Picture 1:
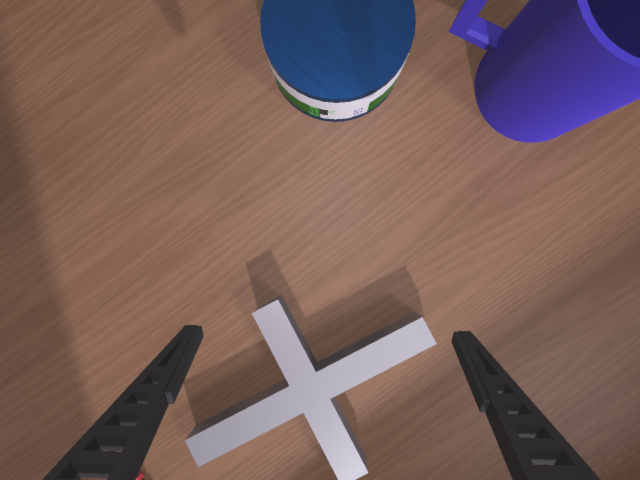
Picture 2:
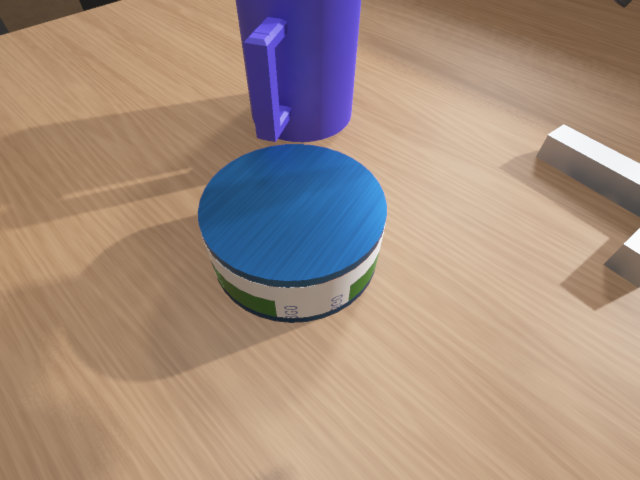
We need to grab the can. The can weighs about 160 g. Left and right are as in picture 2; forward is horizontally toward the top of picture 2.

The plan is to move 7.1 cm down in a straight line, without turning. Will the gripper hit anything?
No
